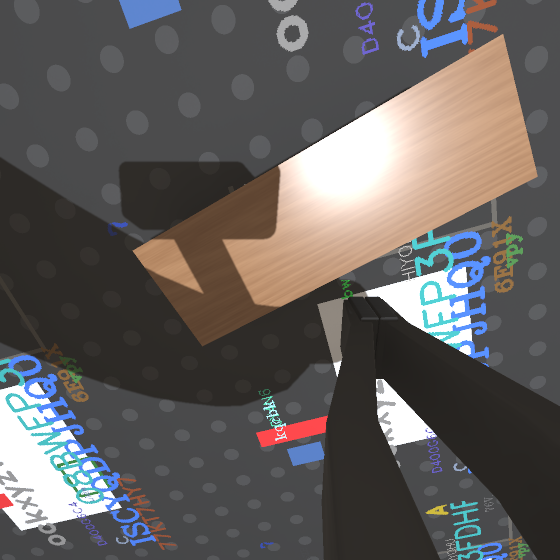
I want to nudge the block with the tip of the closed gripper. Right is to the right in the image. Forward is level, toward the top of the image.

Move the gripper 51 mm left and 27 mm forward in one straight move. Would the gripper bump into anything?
Yes.

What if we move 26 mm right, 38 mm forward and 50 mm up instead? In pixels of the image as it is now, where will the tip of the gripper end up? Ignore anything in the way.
[542, 277]

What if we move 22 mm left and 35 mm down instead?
[304, 294]

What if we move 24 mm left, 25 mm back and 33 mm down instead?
[299, 337]

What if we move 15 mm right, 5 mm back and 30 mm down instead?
[373, 306]
